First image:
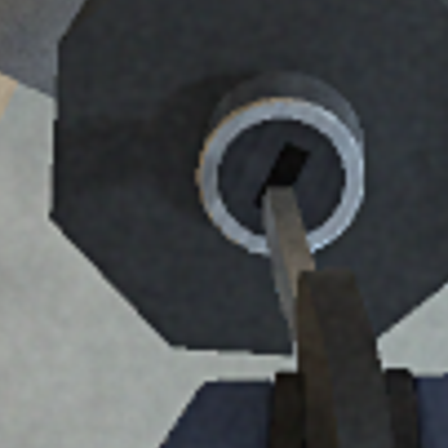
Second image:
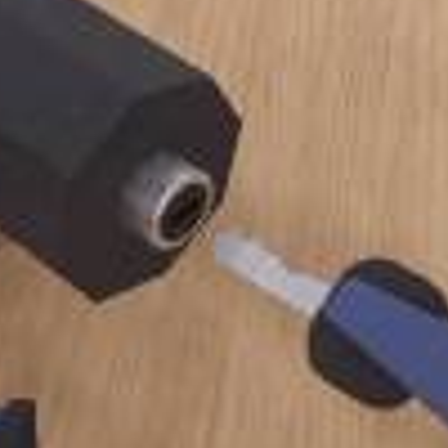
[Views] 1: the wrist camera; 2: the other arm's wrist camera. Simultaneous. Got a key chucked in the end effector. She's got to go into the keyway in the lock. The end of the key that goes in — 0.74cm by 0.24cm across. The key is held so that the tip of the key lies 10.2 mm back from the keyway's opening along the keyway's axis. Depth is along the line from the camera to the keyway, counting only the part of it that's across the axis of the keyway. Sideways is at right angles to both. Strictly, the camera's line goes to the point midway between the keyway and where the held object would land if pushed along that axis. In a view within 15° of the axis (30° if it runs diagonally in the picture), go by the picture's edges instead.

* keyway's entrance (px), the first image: (281, 179)
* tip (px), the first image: (276, 210)
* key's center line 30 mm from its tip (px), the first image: (318, 373)
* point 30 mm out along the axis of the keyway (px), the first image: (271, 306)
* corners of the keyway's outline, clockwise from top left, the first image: (286, 141), (310, 153), (276, 216), (252, 205)
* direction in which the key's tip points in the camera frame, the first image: [-0.16, -0.25, 0.95]
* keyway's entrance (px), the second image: (184, 212)
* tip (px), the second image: (218, 239)
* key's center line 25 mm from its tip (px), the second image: (309, 292)
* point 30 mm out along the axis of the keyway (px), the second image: (294, 287)
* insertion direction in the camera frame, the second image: [-0.76, -0.40, 0.50]
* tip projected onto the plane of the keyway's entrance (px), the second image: (182, 215)
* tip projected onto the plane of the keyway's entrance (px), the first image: (279, 173)
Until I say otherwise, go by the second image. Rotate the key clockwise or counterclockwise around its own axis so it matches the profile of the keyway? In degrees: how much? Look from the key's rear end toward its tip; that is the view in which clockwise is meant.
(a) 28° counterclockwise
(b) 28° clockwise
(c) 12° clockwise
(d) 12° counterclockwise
b
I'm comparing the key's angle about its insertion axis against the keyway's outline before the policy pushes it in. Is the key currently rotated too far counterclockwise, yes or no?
Yes.
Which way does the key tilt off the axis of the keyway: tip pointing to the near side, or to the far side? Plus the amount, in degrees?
far side, 8°
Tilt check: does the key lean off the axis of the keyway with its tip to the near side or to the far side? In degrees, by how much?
far side, 8°
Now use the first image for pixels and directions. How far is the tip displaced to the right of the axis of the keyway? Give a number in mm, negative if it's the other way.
0
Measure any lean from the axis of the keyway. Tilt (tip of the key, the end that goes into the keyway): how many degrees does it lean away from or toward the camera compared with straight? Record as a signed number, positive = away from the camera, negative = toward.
-2°
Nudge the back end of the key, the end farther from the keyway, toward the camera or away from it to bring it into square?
Toward the camera
